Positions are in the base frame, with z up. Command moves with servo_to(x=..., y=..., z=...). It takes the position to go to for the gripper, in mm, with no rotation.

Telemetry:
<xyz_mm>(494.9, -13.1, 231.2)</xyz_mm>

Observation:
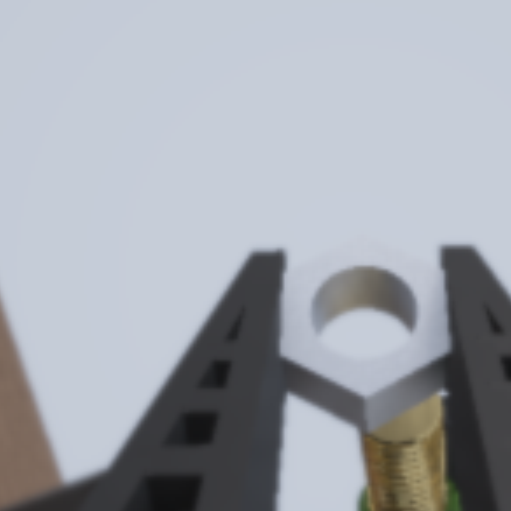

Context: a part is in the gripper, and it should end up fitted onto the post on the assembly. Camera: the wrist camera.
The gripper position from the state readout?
(494.9, -13.1, 231.2)
